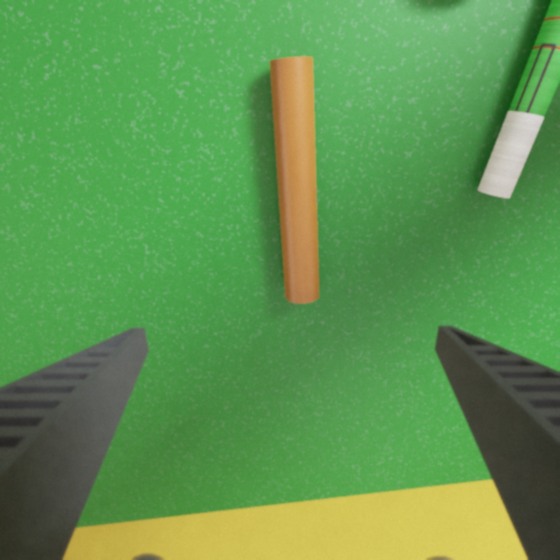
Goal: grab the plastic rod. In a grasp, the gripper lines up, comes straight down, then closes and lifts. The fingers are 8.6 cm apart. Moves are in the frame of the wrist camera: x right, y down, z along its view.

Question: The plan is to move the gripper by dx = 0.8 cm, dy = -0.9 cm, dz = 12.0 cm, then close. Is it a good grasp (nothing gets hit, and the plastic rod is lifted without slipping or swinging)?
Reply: Yes.
